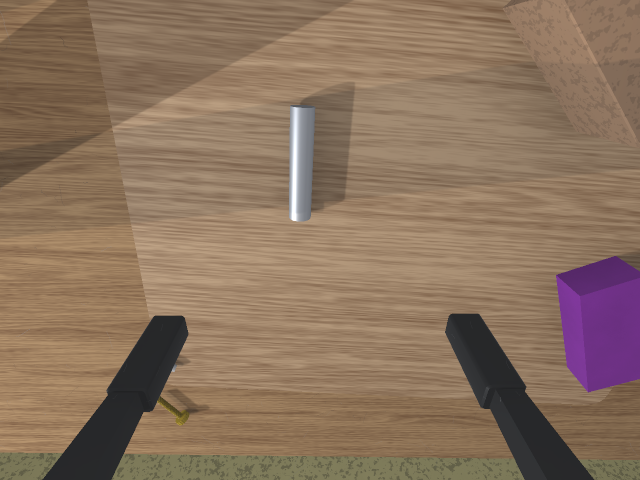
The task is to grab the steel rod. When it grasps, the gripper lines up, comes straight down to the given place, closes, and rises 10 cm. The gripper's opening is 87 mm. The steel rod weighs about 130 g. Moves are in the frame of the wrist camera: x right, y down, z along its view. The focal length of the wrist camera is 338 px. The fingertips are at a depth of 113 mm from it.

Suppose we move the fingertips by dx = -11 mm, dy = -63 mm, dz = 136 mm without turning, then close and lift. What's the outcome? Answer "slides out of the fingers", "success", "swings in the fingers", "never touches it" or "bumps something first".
success

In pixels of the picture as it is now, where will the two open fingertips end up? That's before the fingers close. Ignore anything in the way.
(244, 193) and (362, 192)

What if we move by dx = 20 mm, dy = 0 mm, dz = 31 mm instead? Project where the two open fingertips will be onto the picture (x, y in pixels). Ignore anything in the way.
(263, 307) and (465, 305)

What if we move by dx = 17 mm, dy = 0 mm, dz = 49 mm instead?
(263, 299) and (443, 298)
